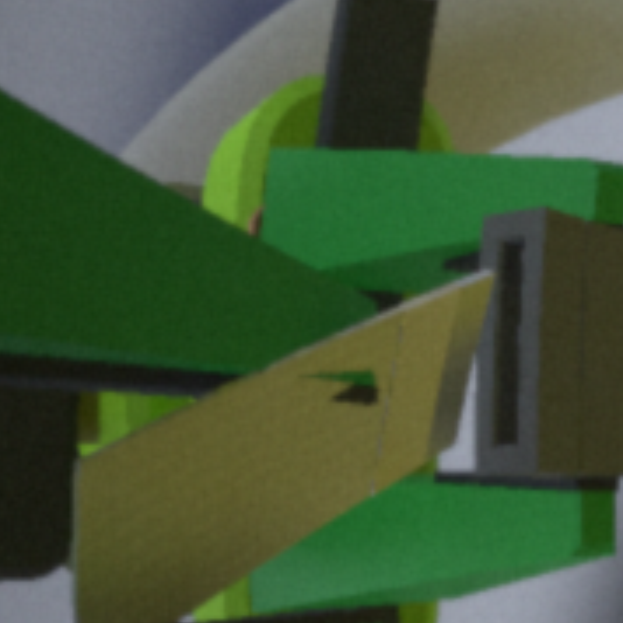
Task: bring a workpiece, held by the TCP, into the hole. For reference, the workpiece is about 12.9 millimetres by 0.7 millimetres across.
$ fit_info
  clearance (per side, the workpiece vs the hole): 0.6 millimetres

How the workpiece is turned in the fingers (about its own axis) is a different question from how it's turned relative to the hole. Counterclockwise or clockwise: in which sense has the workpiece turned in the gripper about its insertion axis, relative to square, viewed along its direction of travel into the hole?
Clockwise
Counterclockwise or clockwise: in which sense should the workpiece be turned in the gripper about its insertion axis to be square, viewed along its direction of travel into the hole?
Counterclockwise
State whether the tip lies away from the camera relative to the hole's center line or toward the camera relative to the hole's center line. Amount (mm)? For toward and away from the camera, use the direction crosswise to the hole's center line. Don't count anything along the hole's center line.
toward, 0.4 mm
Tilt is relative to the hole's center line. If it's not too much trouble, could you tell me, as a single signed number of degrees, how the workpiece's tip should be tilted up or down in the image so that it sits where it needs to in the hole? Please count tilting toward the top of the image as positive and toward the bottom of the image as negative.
-19°
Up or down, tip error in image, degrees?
Up 19°
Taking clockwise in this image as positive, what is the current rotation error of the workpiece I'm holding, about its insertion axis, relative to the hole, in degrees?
+29°
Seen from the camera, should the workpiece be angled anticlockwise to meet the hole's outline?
Yes
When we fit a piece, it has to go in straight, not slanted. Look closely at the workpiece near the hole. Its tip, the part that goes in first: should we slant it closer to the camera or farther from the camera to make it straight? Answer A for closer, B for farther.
A
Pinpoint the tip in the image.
[470, 358]
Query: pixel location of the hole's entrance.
[507, 341]
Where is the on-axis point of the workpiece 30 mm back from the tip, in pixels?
[170, 523]
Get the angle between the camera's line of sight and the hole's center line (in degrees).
39°
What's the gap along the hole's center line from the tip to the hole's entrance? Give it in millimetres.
4.4 mm
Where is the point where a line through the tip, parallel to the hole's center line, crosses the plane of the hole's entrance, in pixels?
[508, 363]
